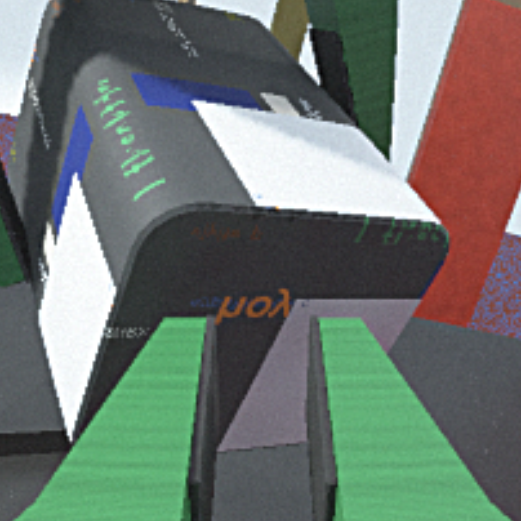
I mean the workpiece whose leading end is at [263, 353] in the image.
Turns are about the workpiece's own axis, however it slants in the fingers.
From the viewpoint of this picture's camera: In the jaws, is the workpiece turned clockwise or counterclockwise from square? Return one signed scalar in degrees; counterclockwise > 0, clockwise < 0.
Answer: -29
